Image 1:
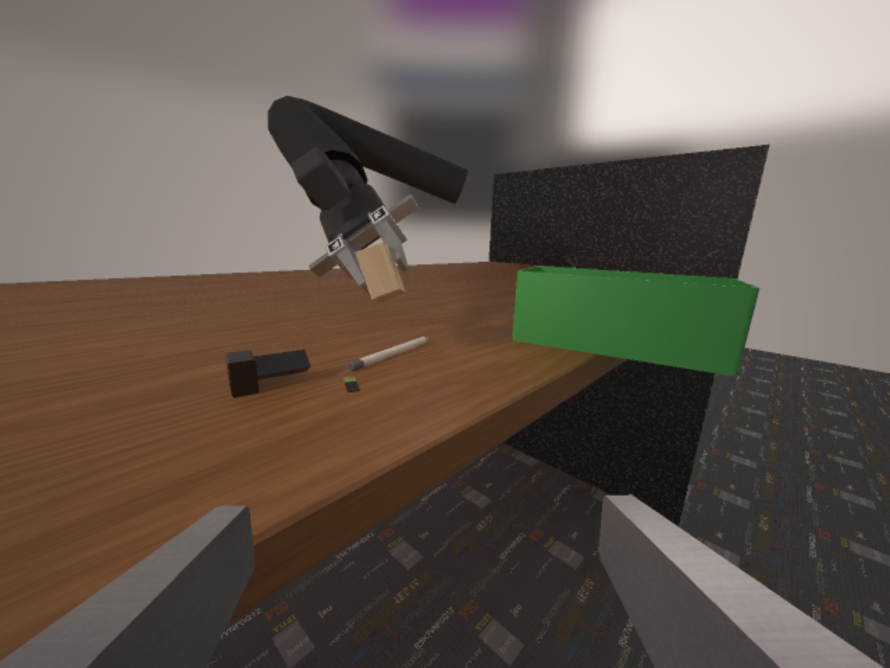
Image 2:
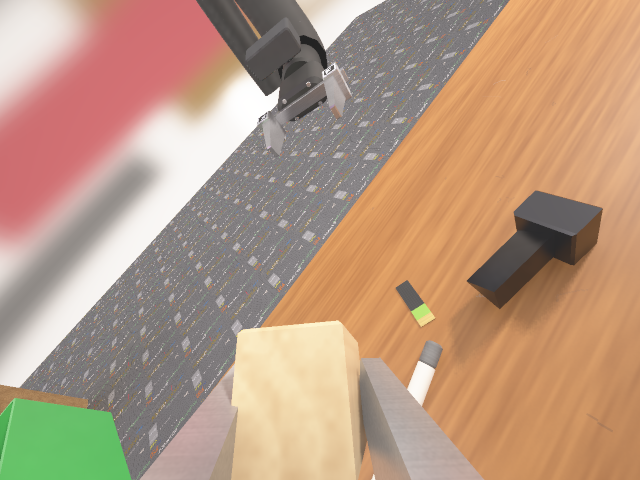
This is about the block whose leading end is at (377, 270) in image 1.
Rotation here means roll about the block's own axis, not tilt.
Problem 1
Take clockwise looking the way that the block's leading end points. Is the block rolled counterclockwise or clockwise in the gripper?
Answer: Counterclockwise

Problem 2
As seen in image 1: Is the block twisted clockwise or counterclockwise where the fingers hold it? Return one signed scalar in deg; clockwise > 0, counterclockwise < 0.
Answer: 14.2

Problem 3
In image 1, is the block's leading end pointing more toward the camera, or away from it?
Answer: Toward

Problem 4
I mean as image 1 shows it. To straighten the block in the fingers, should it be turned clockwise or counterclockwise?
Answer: Counterclockwise
